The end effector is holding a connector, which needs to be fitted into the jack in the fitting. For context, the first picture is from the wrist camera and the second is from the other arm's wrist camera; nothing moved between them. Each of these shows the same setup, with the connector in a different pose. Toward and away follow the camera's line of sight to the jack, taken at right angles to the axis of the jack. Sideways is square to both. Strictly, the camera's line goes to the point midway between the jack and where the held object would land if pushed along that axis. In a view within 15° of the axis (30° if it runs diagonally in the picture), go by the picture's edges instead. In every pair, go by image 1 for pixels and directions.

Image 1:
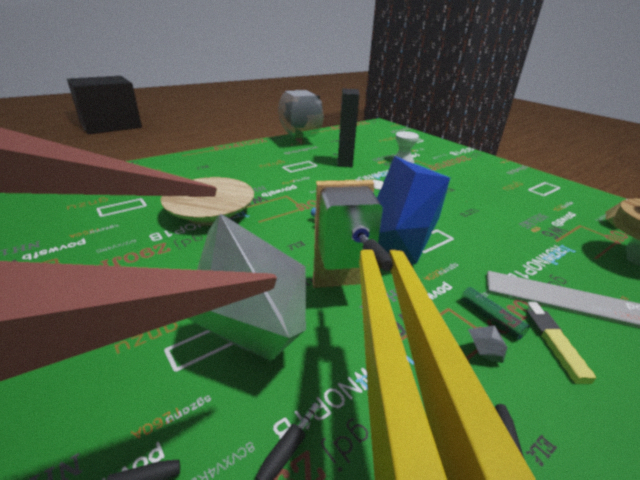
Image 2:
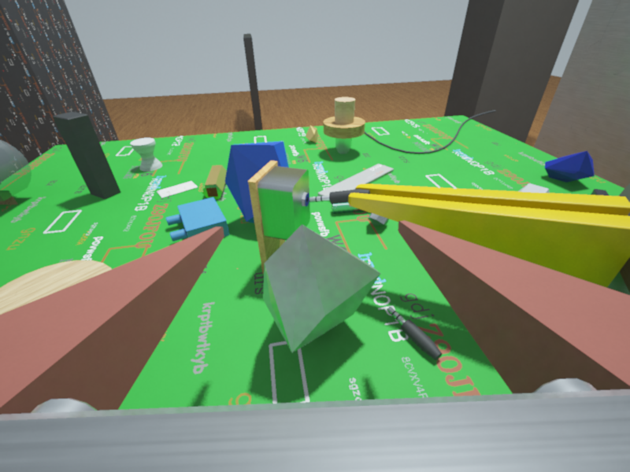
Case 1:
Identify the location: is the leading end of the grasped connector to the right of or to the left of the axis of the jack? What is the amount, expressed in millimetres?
0 mm
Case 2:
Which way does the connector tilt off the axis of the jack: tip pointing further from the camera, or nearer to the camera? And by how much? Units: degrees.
Further, 12°
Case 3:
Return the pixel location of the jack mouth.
x=360, y=235
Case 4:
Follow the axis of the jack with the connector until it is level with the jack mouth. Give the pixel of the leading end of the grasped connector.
x=361, y=235

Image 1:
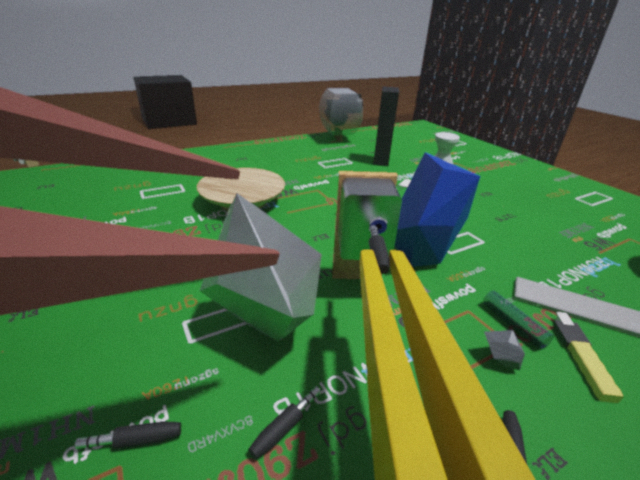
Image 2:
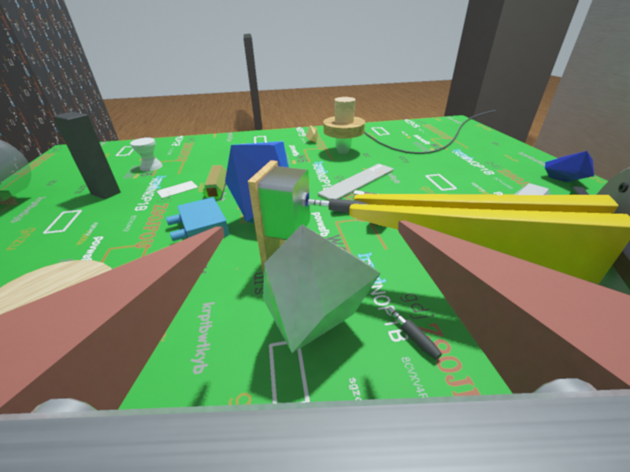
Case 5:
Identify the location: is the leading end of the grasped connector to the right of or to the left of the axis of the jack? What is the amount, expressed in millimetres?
Left, 3 mm
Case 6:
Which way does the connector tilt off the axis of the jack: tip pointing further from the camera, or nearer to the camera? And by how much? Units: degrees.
Further, 4°
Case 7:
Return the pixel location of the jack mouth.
x=378, y=226
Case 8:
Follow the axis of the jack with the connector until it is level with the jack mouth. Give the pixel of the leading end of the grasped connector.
x=372, y=226
